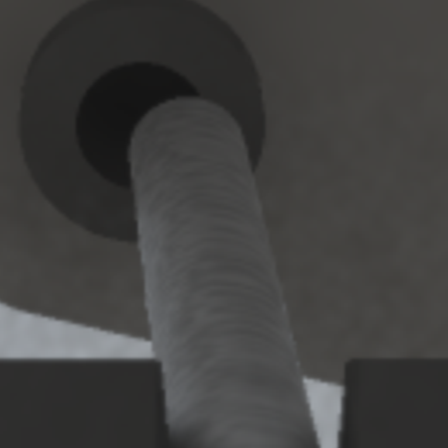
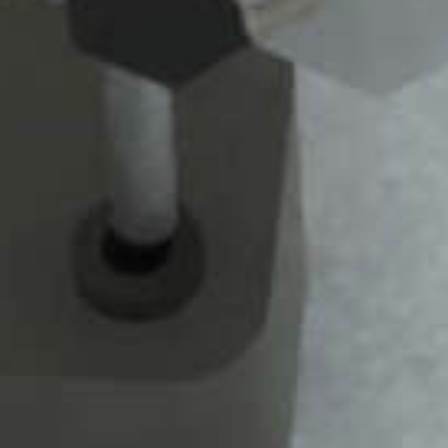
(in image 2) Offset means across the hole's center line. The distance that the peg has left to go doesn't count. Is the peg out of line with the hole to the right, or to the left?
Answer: right

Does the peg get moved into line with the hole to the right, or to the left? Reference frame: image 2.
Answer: left

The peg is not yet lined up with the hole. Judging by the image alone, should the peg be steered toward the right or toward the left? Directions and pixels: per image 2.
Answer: Toward the left

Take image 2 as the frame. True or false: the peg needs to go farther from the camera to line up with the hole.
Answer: False

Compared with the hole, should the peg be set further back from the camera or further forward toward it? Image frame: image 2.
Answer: Further forward

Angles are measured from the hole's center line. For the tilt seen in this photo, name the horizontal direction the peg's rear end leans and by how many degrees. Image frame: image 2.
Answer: Right, 3.4°

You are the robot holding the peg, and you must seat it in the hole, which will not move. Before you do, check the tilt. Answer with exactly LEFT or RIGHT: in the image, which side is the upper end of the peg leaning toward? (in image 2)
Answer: RIGHT

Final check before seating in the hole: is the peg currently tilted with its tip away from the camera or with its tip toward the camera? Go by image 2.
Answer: It is tilted with its tip 2.9° toward the camera.

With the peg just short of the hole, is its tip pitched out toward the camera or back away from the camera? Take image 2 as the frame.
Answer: Out toward the camera
